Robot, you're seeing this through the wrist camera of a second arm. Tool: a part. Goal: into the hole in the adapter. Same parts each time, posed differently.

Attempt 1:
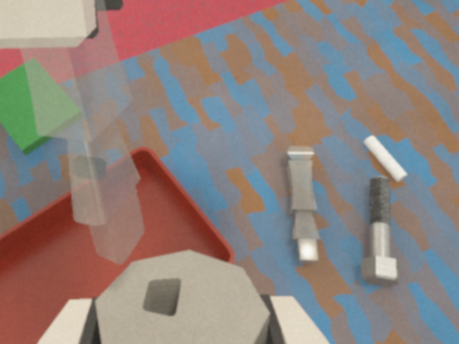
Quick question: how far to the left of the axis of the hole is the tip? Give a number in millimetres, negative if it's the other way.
8
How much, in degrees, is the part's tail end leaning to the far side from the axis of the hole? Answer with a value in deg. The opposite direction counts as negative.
-4
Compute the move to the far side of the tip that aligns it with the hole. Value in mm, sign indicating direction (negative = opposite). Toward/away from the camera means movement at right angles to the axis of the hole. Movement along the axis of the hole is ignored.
-2
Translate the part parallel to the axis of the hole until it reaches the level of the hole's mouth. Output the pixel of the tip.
(126, 293)
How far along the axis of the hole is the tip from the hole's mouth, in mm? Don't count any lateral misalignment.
15 mm

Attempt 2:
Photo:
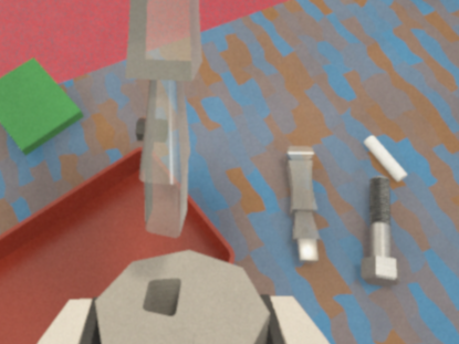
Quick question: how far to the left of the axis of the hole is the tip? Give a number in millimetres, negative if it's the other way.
-2
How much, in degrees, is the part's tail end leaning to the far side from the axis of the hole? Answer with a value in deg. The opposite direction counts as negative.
4
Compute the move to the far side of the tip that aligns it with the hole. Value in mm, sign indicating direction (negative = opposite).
2
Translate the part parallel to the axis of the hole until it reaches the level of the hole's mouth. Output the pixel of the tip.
(171, 300)
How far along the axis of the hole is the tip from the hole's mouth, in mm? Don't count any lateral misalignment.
22 mm

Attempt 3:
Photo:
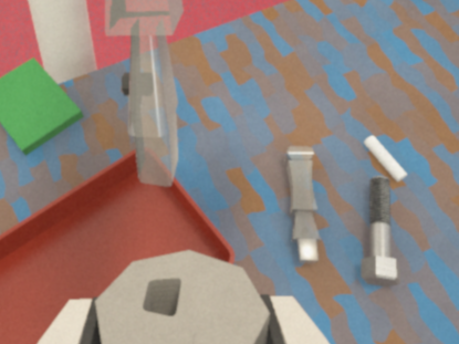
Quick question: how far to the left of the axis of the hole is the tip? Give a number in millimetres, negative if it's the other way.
-1
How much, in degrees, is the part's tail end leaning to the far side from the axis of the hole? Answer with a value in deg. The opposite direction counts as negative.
-4
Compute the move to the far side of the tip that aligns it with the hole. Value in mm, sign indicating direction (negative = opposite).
-6
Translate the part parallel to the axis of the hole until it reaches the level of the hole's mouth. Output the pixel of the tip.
(165, 276)
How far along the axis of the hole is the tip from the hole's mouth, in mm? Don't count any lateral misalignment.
29 mm

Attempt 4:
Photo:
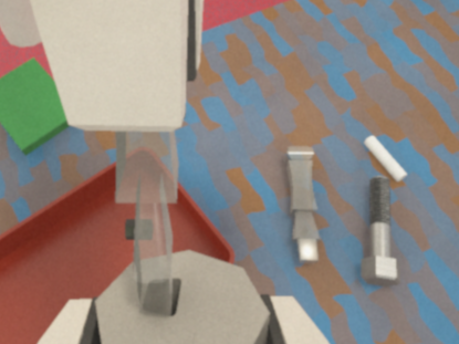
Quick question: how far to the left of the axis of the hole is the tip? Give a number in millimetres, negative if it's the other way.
1
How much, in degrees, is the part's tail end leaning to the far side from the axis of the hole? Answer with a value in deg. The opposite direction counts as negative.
0
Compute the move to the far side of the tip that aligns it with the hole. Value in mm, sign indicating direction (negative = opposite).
1
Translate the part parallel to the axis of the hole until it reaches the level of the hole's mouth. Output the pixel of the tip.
(156, 300)
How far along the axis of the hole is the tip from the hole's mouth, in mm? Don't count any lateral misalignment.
0 mm

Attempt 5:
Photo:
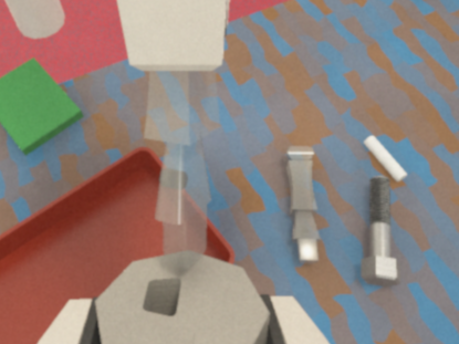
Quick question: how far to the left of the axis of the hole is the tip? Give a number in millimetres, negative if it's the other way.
-6
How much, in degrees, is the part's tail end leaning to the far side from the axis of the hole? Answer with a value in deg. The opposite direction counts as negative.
8
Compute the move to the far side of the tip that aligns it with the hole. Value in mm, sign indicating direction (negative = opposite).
-9
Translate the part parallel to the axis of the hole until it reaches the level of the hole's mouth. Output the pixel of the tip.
(184, 267)
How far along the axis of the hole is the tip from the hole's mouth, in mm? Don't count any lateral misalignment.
4 mm

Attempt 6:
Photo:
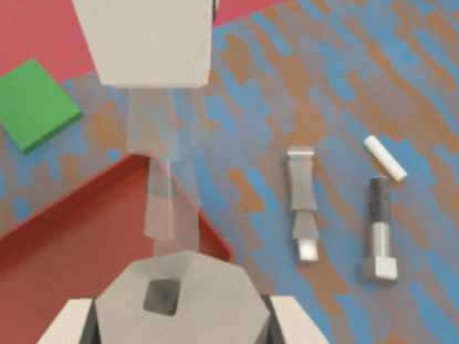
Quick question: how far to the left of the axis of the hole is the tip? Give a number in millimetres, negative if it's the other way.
-4
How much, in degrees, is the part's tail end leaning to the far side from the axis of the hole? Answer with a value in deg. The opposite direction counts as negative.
0
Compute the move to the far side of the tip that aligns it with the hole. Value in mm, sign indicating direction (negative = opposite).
-3
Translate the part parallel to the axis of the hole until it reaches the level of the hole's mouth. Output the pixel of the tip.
(177, 283)
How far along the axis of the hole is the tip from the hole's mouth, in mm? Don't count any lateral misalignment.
7 mm

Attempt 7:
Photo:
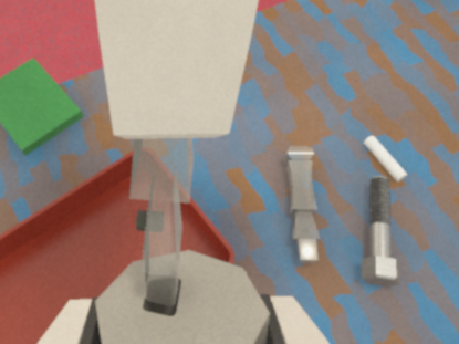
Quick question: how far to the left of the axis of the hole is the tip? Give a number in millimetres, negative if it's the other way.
0
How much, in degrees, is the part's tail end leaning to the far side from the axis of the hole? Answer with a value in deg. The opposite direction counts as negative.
-5
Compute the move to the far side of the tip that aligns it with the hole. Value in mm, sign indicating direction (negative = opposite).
-2
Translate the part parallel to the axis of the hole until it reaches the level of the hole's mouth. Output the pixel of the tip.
(162, 289)
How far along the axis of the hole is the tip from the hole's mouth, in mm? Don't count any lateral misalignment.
1 mm

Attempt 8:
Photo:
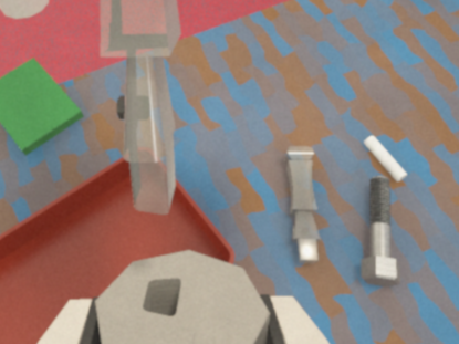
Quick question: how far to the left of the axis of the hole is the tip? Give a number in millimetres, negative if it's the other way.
0
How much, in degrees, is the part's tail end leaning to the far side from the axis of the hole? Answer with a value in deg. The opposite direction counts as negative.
0
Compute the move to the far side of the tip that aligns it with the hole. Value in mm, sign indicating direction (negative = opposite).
0
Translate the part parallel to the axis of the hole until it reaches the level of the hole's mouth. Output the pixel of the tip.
(162, 295)
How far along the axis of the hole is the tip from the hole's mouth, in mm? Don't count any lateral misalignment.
26 mm
